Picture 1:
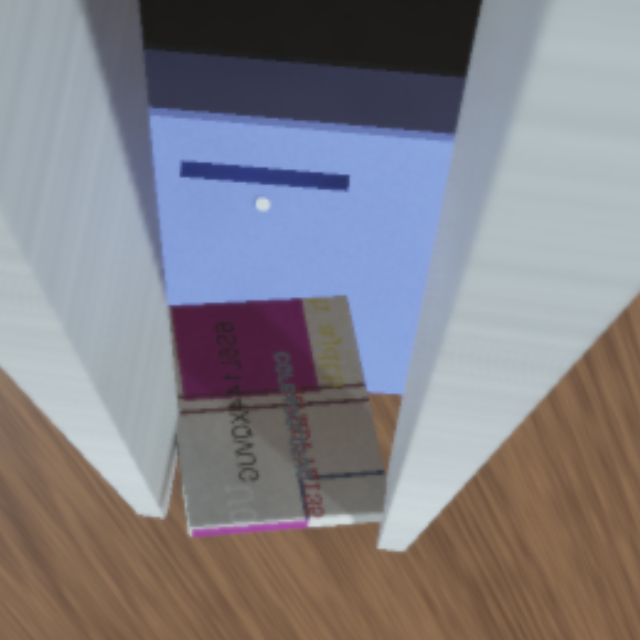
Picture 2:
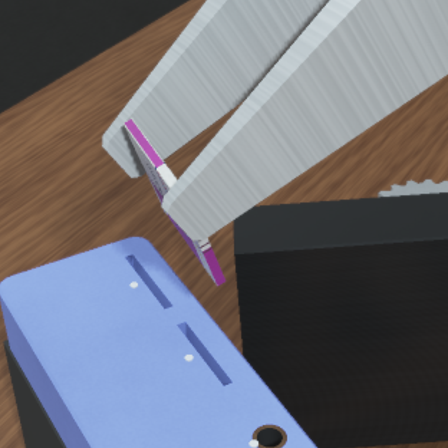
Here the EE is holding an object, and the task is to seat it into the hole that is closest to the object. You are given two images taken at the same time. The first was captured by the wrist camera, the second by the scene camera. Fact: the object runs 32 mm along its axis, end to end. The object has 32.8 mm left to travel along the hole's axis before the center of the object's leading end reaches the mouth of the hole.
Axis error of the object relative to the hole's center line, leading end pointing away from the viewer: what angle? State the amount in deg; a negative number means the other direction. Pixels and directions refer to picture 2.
20

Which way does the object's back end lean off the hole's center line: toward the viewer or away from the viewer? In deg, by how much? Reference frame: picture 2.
Toward, 20°
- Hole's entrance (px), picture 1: (264, 176)
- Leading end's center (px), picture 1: (253, 305)
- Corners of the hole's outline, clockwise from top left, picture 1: (179, 160), (350, 175), (348, 191), (179, 176)
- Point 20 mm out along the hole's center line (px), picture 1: (257, 245)
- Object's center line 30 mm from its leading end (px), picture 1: (289, 510)
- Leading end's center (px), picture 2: (194, 245)
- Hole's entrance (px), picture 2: (203, 352)
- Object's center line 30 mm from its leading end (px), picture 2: (158, 165)
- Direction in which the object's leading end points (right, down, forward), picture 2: [0.18, 0.47, 0.87]
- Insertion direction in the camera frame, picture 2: [-0.01, 0.76, 0.65]
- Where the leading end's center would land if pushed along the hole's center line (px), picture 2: (199, 355)
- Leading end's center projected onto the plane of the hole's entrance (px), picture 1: (265, 184)

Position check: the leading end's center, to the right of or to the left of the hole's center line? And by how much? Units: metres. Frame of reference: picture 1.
Right, 0.0002 m

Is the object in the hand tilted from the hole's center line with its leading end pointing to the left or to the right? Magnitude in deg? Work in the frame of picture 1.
Left, 13°

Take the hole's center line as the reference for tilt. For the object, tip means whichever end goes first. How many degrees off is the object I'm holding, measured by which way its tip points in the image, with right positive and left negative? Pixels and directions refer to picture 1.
-13°
